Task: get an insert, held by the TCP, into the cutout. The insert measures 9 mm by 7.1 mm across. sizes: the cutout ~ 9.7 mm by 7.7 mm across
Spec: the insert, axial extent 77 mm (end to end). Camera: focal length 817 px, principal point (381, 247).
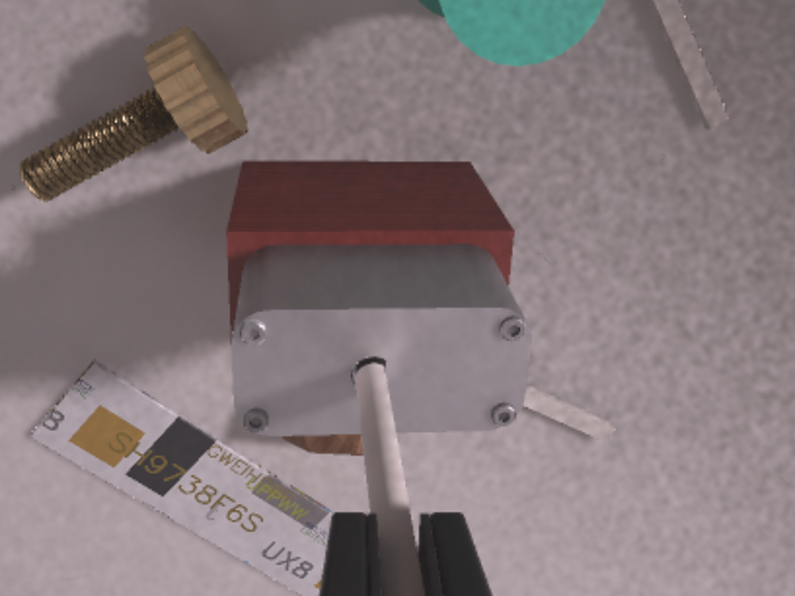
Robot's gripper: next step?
It's lined up and straight, so guide it straight in.
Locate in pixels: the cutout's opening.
(372, 375)
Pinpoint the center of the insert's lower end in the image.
(373, 379)
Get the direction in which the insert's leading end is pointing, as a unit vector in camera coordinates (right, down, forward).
[-0.09, -0.39, 0.91]
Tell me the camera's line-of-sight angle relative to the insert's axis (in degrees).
33
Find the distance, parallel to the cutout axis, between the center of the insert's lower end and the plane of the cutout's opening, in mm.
1.9 mm
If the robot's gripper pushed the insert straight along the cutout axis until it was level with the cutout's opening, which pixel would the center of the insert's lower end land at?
(372, 375)
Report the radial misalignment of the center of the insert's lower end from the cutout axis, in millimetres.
0.1
